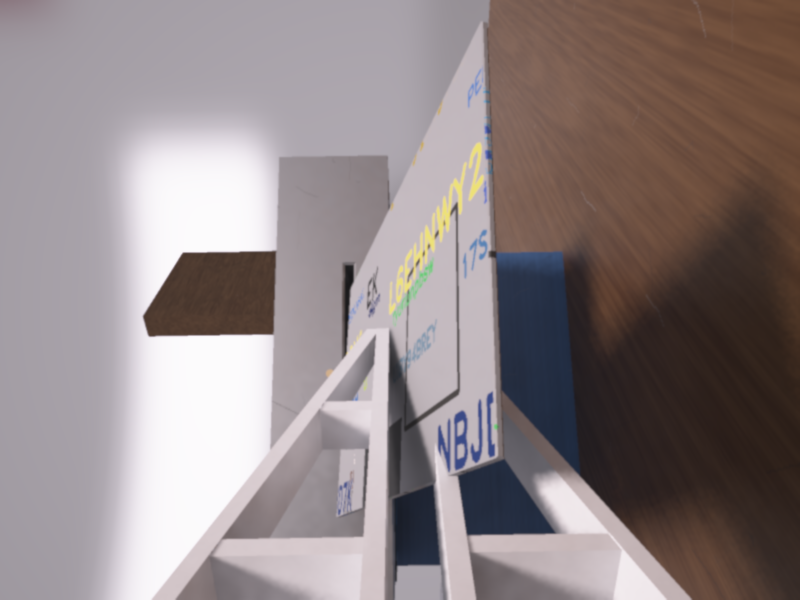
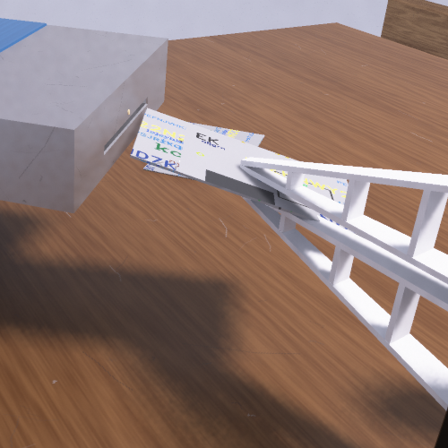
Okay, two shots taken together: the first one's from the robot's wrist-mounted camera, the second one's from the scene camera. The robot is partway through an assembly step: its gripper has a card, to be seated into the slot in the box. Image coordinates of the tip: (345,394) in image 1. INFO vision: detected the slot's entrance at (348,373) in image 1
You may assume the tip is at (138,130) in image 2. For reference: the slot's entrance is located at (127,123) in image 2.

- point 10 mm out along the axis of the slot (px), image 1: (345,368)
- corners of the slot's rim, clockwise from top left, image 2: (147,98), (147,103), (104,153), (104,146)
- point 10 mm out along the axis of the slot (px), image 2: (153,127)
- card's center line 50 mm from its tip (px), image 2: (265,174)
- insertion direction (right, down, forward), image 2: [-0.95, -0.18, 0.26]
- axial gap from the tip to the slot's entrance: 6.1 mm
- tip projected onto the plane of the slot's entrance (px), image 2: (123,128)
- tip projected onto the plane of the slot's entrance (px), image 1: (348,396)
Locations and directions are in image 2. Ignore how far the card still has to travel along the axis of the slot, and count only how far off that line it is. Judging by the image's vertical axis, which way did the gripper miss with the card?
Down
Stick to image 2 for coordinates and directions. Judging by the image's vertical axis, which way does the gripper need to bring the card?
Up
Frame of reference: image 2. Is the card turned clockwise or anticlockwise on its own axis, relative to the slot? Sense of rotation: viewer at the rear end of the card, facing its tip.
clockwise
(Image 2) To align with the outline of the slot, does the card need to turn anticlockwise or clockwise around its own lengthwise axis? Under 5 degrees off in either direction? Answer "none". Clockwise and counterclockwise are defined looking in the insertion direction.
none
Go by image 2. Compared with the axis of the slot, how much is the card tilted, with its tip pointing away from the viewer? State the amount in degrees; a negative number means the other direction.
-14
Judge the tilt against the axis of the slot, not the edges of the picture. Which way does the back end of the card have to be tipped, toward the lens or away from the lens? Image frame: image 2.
Toward the lens
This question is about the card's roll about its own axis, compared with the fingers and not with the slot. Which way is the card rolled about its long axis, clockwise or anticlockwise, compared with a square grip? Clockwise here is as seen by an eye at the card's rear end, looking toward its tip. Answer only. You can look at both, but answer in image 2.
clockwise
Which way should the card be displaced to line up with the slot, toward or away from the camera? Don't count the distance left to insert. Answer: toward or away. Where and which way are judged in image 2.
away
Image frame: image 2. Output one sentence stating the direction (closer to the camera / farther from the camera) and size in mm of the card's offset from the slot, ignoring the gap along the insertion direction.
The card is 5.4 mm closer to the camera.
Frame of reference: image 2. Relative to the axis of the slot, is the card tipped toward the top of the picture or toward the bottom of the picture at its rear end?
down
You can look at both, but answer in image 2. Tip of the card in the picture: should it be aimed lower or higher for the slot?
lower
